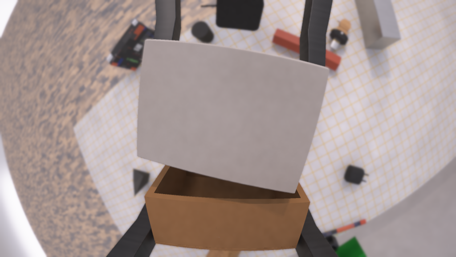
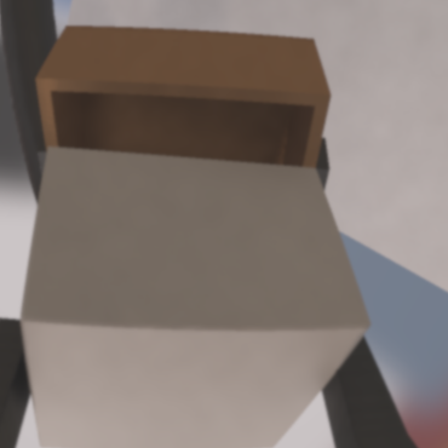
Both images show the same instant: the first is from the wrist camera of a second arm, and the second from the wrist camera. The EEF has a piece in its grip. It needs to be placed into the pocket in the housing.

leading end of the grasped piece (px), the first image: (225, 147)
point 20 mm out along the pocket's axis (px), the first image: (229, 125)
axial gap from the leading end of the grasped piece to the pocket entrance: 11.4 mm
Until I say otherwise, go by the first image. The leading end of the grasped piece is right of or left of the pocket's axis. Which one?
left
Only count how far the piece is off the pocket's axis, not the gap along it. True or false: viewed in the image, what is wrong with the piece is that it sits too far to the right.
False
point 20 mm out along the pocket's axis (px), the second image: (172, 259)
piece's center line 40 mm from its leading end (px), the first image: (241, 56)
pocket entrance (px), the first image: (228, 165)
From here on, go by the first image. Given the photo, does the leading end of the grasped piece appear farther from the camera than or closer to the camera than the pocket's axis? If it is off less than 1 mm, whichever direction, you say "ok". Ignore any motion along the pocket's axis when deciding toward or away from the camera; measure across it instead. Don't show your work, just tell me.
closer
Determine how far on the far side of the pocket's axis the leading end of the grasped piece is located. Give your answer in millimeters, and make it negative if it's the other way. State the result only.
-5.7
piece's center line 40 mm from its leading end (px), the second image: (179, 404)
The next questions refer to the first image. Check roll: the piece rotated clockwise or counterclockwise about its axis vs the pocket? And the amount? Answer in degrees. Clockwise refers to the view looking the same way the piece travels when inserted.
clockwise, 8 degrees
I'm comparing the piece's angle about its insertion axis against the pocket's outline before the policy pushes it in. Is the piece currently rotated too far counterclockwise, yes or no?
No.
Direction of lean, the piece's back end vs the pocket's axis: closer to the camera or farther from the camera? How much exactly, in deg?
closer, 1 degree
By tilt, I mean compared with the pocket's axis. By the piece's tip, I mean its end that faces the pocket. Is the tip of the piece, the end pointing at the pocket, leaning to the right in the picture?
No
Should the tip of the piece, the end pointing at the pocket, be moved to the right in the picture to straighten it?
Yes
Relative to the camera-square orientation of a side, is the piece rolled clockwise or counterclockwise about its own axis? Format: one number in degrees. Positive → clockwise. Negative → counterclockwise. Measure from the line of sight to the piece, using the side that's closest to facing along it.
6
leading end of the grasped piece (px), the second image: (167, 246)
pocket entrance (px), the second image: (178, 196)
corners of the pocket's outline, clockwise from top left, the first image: (184, 143), (273, 146), (300, 197), (153, 192)
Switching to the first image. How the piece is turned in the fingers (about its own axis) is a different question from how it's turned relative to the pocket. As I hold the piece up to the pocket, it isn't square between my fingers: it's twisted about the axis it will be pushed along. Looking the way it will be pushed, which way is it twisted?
Clockwise
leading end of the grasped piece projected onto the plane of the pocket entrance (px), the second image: (171, 212)
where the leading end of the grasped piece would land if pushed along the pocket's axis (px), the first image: (224, 170)
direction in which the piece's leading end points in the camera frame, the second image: [-0.07, -0.65, 0.76]
